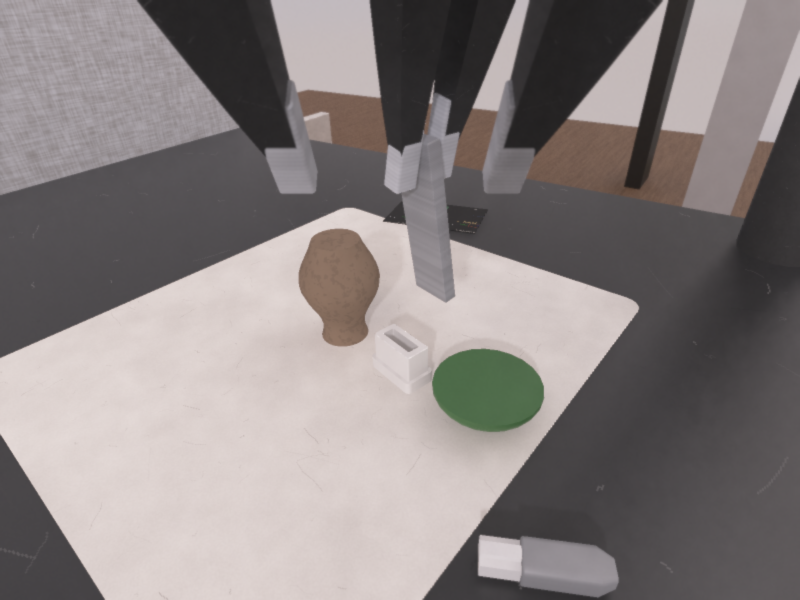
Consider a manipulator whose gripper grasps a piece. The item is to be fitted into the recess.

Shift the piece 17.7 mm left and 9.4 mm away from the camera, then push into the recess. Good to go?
Not yet. Swing the piece's back end 7 degrees right and 7 degrees away from the camera, pivoting on its tip. Then make that move, and slide it straight in.

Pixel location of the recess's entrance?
[400, 340]

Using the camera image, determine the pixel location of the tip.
[435, 291]

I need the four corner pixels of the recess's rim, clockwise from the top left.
[383, 333], [393, 328], [419, 346], [408, 352]

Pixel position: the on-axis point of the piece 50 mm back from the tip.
[423, 197]

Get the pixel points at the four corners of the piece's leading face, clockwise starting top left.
[417, 285], [425, 280], [454, 297], [446, 302]

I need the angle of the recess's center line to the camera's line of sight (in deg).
52 degrees

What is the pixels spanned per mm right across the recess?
1.9

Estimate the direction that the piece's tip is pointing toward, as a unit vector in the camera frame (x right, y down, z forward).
[0.15, 0.76, 0.63]

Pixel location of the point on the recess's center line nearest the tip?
[398, 281]

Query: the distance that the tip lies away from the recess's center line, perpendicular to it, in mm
20.1 mm
